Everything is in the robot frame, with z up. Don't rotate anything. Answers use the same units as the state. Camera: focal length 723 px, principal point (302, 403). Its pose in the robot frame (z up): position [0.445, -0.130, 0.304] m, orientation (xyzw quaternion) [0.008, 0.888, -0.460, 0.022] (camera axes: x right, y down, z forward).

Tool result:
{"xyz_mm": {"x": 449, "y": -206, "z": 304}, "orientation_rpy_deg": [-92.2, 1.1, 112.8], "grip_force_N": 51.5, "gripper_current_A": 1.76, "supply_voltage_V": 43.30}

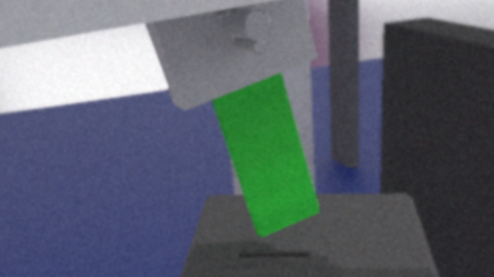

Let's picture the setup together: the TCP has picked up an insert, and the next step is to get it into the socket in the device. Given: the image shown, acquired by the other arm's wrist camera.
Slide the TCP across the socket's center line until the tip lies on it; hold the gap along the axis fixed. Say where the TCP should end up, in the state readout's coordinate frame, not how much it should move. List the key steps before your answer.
Now at {"x": 449, "y": -206, "z": 304}
Move by {"x": 2, "y": 0, "z": 0}
x: 449 + 2 = 451
y: -206 + 0 = -206
z: 304 + 0 = 304
Final answer: {"x": 451, "y": -206, "z": 304}
